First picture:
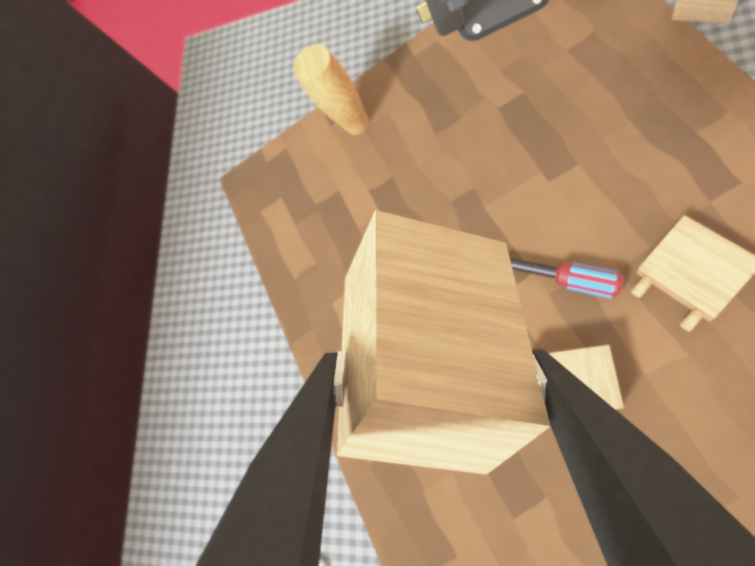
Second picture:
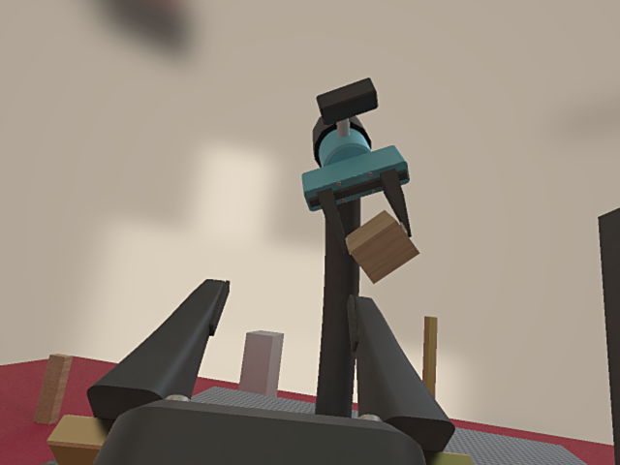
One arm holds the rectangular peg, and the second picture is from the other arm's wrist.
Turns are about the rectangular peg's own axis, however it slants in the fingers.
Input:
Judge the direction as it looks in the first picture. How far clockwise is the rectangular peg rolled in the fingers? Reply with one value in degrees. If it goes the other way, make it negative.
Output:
20
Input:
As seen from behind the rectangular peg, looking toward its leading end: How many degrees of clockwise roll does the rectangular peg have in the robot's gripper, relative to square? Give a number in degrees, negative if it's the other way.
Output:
20
